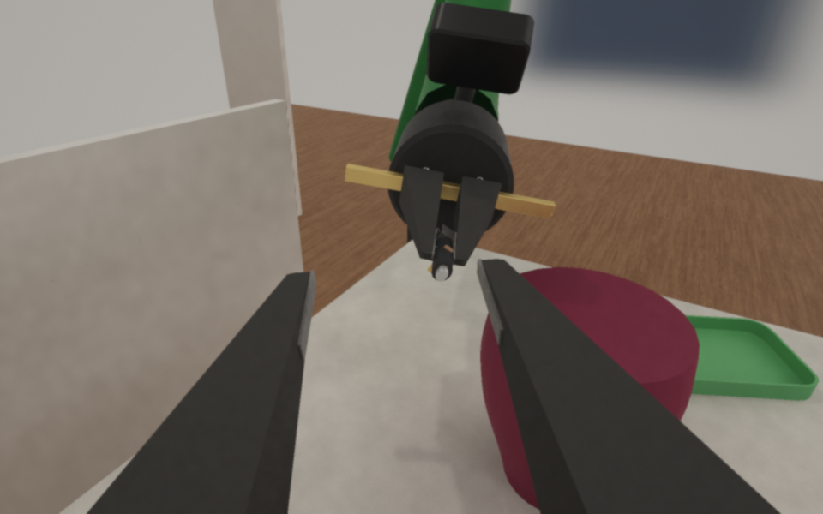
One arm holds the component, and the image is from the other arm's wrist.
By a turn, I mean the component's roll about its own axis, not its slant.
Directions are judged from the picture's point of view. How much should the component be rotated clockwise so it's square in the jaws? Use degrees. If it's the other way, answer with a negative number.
-25.2
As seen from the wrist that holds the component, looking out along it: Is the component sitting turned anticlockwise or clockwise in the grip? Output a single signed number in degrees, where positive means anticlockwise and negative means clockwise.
+25.2
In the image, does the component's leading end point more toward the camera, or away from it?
Toward
